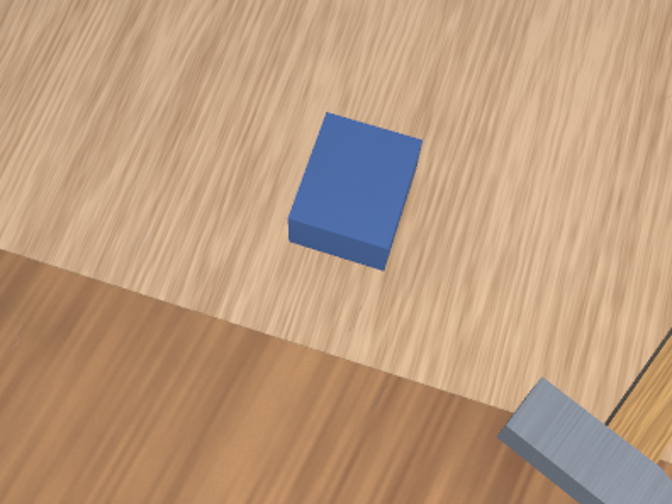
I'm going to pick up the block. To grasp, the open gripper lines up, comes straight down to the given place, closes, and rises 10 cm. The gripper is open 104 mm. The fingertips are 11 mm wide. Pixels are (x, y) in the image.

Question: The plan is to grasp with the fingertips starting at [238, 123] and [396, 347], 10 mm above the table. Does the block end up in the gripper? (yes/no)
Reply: no
